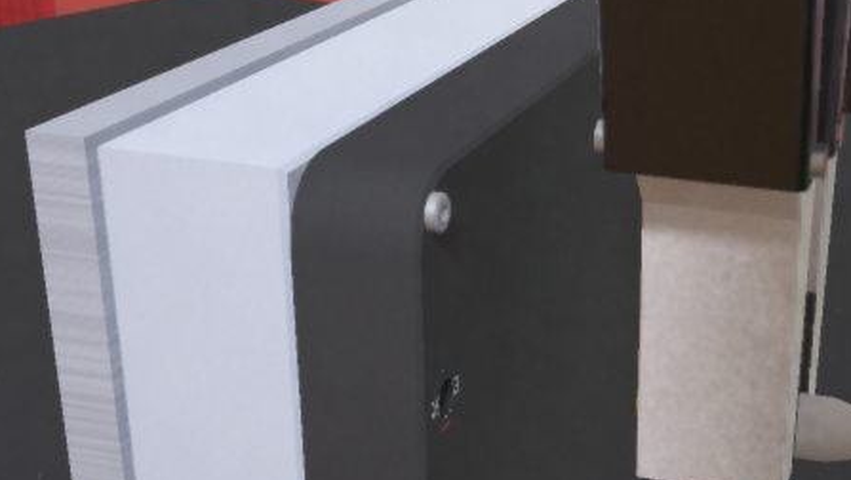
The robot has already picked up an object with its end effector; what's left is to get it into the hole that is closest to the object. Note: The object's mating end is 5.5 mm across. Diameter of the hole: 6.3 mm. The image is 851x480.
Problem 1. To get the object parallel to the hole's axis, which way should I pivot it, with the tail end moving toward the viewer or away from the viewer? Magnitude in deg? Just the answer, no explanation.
0 deg

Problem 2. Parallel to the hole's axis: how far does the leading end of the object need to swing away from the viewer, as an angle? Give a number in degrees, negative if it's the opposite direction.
0

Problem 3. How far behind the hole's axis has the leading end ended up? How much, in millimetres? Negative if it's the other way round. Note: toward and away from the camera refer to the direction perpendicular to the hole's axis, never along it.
+7.0

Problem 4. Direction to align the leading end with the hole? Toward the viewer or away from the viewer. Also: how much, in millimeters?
7.0 mm toward
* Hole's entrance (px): x=445, y=398
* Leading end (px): x=635, y=401
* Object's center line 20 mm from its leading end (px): x=762, y=420
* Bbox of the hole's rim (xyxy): [438, 377, 453, 418]
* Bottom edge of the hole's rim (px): x=442, y=418
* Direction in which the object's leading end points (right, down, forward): [-0.97, -0.13, 0.20]
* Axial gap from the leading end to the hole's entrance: 28.0 mm
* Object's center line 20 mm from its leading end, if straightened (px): x=762, y=420
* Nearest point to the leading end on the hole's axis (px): x=621, y=424
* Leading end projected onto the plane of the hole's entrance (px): x=464, y=376
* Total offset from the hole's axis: 7.9 mm
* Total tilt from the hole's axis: 0 deg
